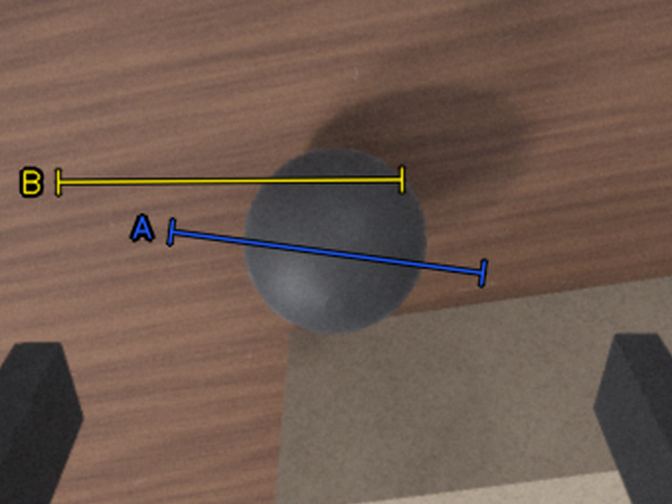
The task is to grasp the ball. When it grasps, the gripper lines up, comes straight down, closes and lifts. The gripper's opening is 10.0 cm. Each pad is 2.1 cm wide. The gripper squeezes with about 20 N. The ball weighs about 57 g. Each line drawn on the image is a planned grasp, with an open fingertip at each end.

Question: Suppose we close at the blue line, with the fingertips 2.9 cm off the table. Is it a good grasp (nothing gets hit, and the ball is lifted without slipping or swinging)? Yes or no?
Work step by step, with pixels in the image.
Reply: Open fingertips: (171, 231) and (482, 273)
Way in: clear.
The fingers overlap it by 2.8 cm from their tips.
Width at the pads: 5.6 cm
Once gripped, the pads press on it head-on.
Weight: about 57 g
Center of mass: (335, 238), 0.6 cm horizontally from the middle of where it's gripped
The pads can hold that.
Answer: Yes
